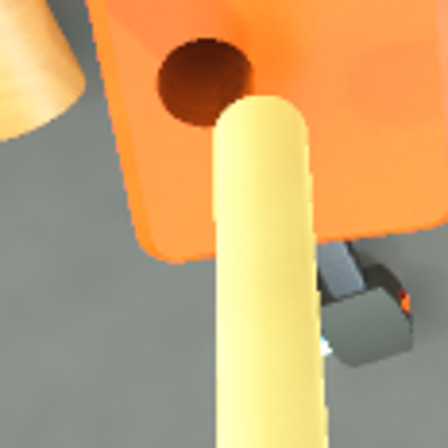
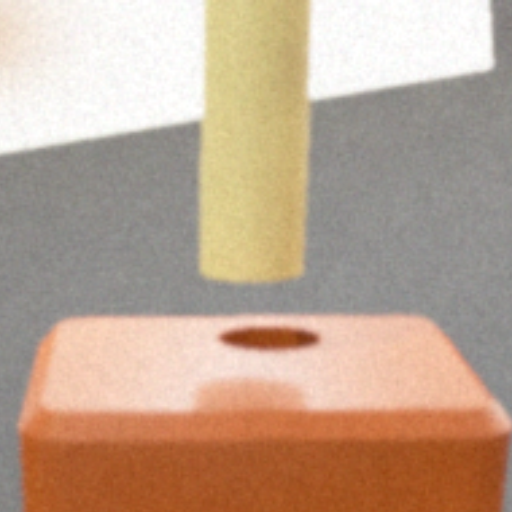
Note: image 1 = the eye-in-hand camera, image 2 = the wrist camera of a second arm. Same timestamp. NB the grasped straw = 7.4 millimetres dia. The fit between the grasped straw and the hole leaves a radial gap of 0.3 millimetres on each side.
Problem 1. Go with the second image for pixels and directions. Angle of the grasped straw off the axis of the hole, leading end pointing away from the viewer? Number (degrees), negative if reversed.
0

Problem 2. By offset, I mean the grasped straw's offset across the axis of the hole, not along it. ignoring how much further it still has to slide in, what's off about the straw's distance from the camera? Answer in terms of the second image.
it's too close

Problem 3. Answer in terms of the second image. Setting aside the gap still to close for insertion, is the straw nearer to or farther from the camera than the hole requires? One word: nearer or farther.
nearer

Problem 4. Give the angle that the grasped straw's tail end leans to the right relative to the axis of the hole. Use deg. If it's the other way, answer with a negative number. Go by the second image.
0
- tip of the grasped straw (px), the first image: (260, 136)
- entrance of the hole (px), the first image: (206, 83)
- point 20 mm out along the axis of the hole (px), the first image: (207, 227)
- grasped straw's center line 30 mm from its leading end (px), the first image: (269, 372)
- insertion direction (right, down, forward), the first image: [0.01, -0.76, 0.65]
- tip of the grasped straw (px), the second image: (251, 271)
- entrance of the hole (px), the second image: (269, 338)
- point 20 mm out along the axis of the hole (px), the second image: (278, 57)
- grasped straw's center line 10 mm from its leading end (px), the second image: (255, 125)
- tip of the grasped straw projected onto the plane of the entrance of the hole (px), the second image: (249, 351)
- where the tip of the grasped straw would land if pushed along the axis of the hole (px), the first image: (259, 96)

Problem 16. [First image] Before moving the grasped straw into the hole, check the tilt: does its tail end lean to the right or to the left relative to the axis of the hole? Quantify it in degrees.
0°

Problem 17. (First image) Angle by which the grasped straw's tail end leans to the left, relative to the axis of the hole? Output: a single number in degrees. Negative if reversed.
0
